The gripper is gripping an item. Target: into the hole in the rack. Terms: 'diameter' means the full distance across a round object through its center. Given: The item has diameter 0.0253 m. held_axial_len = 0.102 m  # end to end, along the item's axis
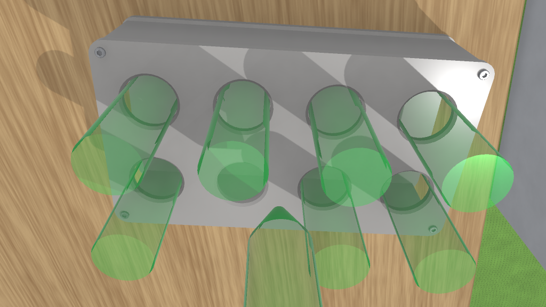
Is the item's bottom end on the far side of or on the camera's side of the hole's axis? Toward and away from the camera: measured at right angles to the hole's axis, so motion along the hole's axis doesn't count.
Camera's side
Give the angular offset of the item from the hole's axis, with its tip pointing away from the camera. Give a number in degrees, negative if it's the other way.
4
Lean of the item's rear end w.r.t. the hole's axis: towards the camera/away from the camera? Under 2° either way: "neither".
Towards
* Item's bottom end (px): (278, 212)
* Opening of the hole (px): (241, 184)
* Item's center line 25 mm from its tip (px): (280, 249)
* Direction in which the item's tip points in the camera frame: [-0.01, -0.45, 0.89]
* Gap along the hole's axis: 36 mm
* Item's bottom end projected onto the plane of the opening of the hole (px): (278, 168)
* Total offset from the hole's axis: 22 mm
